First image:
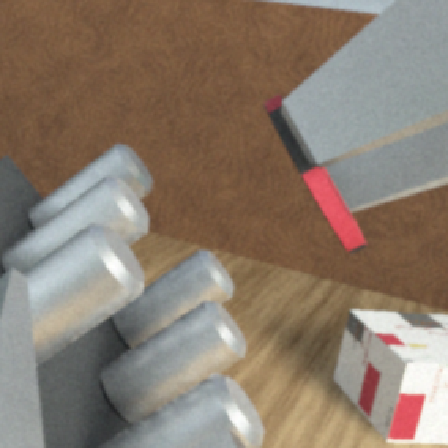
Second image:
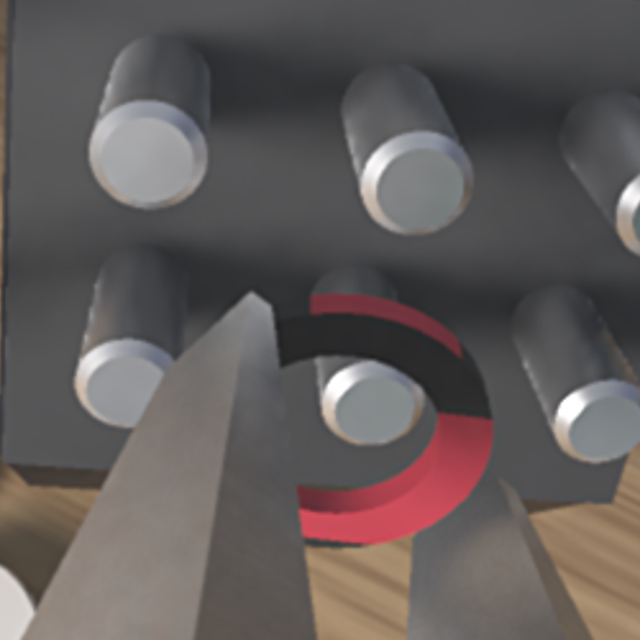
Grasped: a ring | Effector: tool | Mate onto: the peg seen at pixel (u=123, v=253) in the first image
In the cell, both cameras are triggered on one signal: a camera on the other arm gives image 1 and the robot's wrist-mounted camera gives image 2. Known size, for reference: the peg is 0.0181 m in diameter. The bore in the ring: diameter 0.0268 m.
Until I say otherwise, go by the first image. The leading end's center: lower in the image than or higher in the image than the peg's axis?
Lower
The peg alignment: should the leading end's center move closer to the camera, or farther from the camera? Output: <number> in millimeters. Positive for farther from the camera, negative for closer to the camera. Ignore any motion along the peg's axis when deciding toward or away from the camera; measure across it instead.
-32.1
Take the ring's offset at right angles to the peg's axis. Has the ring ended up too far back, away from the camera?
Yes
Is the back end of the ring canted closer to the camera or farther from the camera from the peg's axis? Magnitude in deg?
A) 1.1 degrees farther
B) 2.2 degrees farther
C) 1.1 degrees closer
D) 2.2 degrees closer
D
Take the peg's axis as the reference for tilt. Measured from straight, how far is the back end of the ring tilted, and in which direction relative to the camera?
2.2°, toward the camera
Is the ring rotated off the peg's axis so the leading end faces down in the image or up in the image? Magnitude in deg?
6.0 degrees up
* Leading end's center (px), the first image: (307, 178)
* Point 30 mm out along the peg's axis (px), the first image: (245, 167)
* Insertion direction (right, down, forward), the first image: [-0.78, 0.57, 0.26]
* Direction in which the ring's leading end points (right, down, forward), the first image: [-0.82, 0.48, 0.31]
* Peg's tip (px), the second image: (147, 160)
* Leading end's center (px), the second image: (336, 417)
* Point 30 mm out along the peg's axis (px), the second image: (131, 252)
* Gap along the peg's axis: 38.0 mm
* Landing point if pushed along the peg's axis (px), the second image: (316, 276)
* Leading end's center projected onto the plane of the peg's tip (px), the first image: (173, 269)
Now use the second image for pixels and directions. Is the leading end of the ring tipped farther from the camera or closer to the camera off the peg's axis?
Closer
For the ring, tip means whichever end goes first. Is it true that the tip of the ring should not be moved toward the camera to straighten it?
Yes
